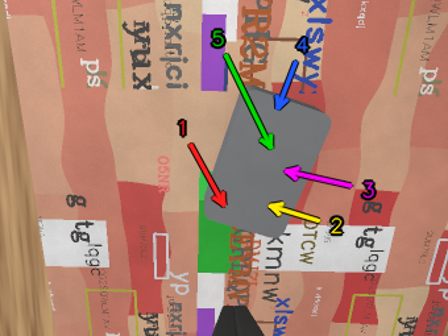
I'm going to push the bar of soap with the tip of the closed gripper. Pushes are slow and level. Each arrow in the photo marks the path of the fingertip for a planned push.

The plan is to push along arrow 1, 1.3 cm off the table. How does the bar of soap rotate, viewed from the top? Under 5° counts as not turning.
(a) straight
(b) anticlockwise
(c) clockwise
b

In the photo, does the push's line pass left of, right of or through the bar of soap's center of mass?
Left of it

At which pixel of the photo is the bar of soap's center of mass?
(262, 163)

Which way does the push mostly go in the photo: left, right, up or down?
down

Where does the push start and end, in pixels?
From (190, 144) to (223, 204)
